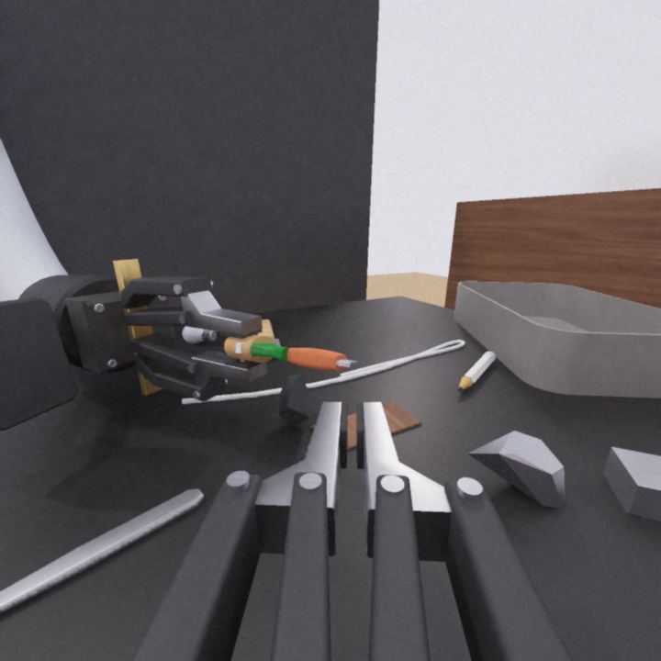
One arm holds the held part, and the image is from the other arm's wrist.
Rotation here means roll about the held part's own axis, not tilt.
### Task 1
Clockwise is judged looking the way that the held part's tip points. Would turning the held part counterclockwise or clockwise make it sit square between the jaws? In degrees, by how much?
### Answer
clockwise, 17°

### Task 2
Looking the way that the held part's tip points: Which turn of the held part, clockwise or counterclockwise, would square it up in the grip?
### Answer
clockwise
